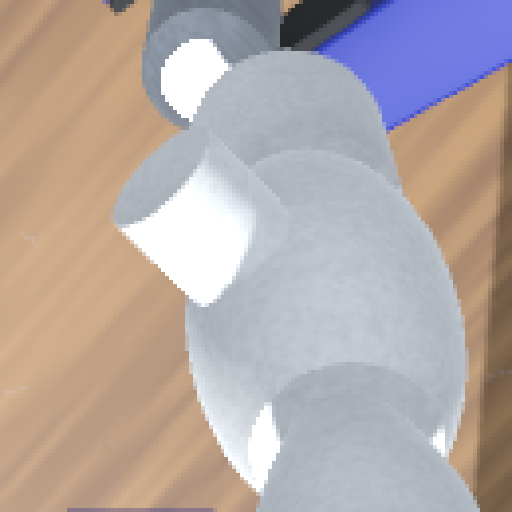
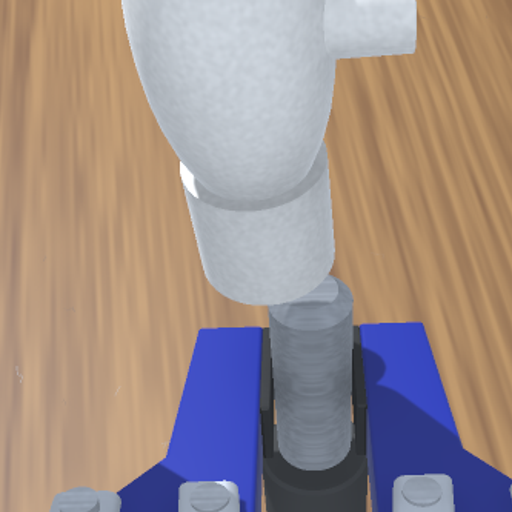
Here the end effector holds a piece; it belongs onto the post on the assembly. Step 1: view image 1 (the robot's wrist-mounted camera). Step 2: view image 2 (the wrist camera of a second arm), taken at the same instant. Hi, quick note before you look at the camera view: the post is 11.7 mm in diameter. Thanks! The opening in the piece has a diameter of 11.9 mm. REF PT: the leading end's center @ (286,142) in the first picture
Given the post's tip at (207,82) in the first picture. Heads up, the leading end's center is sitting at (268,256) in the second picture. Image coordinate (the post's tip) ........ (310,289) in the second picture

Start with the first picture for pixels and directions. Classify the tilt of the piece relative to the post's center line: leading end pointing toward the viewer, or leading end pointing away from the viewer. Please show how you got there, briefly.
Leading end at (286,142)
50 mm back along its center line: (350,463)
If it were straight, that would be at (262,482)
The difference has a component of 25.5 px toward the viewer
At about 12.62 px/mm, that's 25.5 / 12.62 = 2.0 mm
Its tail end leans asin(2.0 / 50) = 2° that way, so its leading end points away from the viewer
Answer: away
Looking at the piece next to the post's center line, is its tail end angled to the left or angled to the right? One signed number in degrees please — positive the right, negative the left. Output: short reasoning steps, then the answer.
Leading end at (286,142)
50 mm back along its center line: (350,463)
If it were straight, that would be at (262,482)
The difference has a component of 85.1 px to the right
At about 15.15 px/mm, that's 85.1 / 15.15 = 5.6 mm
Its tail end leans asin(5.6 / 50) = 6° that way, so its leading end points to the left
Answer: 6
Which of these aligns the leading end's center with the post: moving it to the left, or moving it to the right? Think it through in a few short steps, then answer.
Leading end at (286,142), post at (207,82)
Gap along the axis ≈ 10.3 mm
Pushed straight on, it lands at (290,88)
Its miss has a component of 83.5 px to the right
Scale that way ≈ 11.74 px/mm
Offset = 83.5 / 11.74 = 7.1 mm
Answer: left
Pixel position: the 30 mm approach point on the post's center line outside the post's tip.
(184,253)
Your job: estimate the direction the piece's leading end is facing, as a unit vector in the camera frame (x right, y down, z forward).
[-0.13, -0.60, 0.79]
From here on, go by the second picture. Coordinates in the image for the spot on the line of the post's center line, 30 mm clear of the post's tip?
(304,89)
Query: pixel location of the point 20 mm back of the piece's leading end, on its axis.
(248,126)
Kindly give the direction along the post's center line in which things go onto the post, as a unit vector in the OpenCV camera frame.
[0.01, 0.68, 0.73]
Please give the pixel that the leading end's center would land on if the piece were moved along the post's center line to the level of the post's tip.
(273,317)
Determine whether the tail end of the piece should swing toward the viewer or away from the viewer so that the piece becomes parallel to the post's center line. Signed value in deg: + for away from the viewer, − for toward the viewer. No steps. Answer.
6
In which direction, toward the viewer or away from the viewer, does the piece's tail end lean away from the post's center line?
toward
